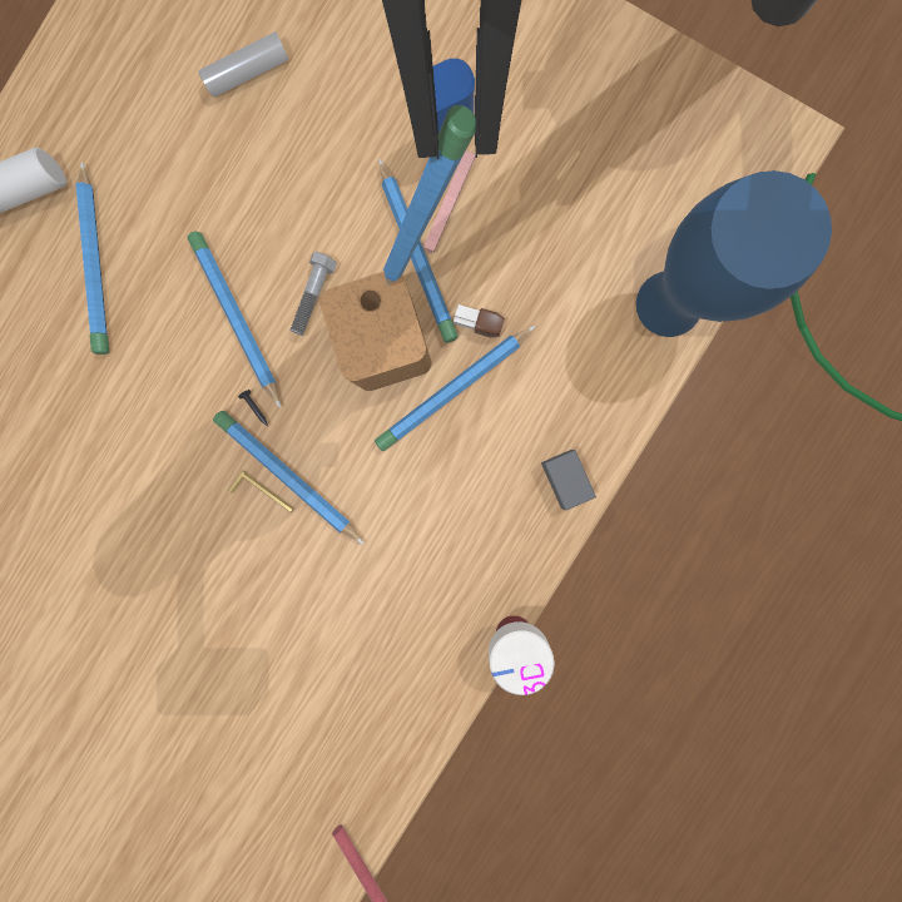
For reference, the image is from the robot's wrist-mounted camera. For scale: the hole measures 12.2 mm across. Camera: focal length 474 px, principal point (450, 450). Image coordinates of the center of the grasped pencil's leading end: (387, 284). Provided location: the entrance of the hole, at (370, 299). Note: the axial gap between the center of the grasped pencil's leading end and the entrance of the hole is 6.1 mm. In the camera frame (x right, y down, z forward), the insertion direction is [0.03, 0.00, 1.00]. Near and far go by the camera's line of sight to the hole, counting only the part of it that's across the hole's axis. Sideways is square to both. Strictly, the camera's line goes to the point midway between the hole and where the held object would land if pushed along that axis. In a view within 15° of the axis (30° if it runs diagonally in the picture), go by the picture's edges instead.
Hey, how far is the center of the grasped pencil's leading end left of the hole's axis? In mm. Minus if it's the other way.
-13.1

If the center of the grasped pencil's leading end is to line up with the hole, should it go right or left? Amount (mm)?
left, 13.1 mm

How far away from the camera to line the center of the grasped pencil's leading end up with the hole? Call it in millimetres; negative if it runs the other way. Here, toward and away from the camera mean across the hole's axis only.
-0.7

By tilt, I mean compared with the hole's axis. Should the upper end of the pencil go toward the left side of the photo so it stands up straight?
Yes

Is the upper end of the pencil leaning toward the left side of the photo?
No

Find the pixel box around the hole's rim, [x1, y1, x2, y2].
[359, 289, 380, 310]

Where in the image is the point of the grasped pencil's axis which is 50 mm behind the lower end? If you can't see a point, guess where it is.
(405, 243)

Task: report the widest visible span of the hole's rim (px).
21 px

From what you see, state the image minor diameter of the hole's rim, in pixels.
20 px

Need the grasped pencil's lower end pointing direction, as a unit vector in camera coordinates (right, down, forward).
[-0.31, 0.06, 0.95]

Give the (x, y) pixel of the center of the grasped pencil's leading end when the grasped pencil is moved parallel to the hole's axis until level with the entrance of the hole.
(388, 287)

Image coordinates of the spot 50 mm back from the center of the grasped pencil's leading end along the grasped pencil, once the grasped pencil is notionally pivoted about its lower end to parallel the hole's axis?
(369, 246)
